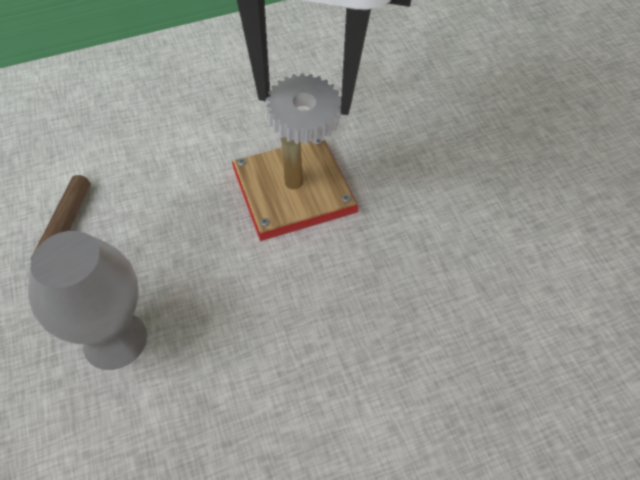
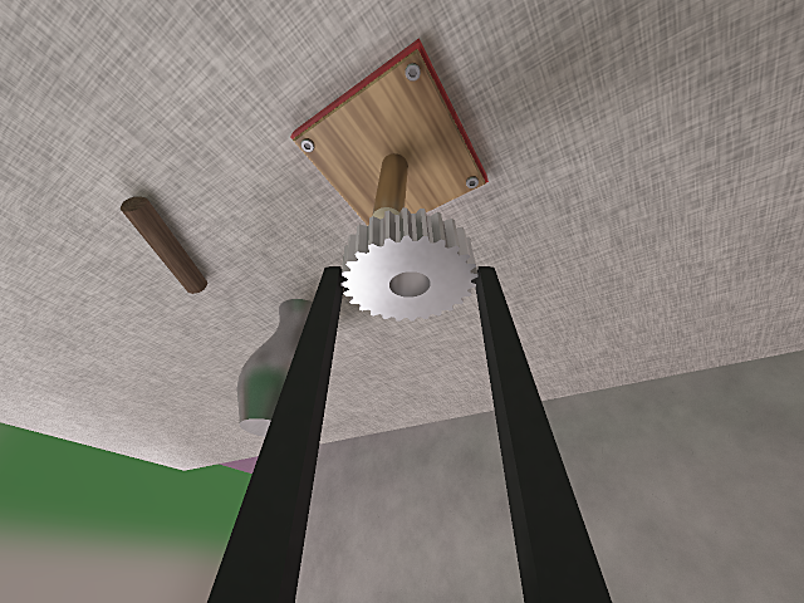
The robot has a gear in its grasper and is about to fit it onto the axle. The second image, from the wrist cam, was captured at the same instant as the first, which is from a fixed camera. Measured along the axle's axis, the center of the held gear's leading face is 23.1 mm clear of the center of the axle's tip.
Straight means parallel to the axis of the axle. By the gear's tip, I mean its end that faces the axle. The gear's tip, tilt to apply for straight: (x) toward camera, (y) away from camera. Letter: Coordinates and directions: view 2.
y
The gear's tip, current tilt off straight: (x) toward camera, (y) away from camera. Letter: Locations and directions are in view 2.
x
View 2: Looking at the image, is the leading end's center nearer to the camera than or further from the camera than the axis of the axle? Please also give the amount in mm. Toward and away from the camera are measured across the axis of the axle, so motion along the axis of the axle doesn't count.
1 mm nearer
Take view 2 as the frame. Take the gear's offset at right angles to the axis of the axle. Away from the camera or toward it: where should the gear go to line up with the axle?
Away from it
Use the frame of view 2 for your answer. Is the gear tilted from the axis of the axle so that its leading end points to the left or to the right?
Left
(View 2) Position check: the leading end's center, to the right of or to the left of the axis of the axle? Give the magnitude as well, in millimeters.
10 mm right
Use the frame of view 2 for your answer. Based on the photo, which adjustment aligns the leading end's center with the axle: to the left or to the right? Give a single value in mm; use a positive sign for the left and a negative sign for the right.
10
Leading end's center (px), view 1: (303, 114)
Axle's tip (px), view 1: (290, 138)
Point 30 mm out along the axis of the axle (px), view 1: (288, 105)
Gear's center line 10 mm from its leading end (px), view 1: (304, 104)
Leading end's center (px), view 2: (408, 258)
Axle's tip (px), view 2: (387, 220)
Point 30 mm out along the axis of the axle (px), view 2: (380, 271)
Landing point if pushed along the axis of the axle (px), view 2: (410, 220)
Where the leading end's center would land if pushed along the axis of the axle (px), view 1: (304, 140)
